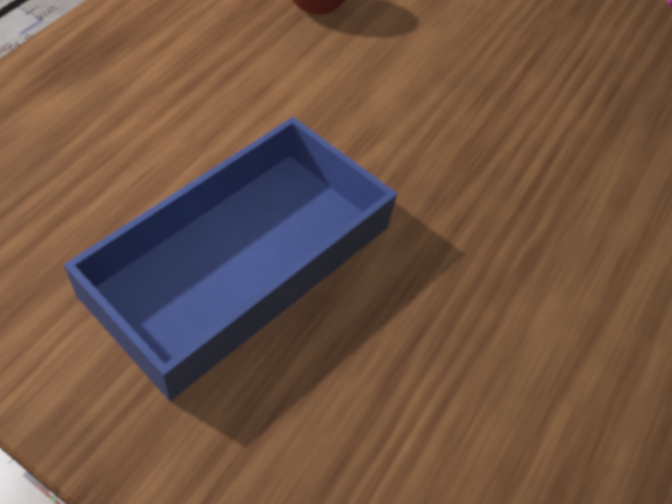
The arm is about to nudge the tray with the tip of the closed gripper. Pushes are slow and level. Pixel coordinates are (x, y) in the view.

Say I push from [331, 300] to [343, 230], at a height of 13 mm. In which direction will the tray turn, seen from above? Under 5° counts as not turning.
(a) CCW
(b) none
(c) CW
a
